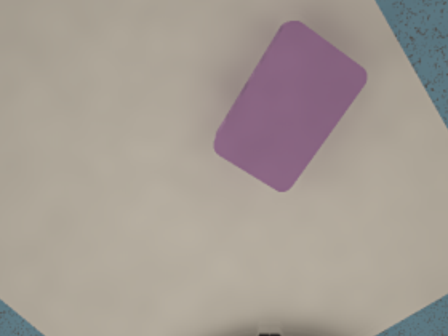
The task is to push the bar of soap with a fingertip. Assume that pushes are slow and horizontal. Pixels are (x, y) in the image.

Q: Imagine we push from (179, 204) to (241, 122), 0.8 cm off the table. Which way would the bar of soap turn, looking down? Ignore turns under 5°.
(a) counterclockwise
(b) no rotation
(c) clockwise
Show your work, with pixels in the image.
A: In the image, it goes mostly up.
The center of mass is at (286, 109).
The push's line passes left of the center of mass.
Pushing up, left of the center of mass, turns it clockwise.
Answer: c
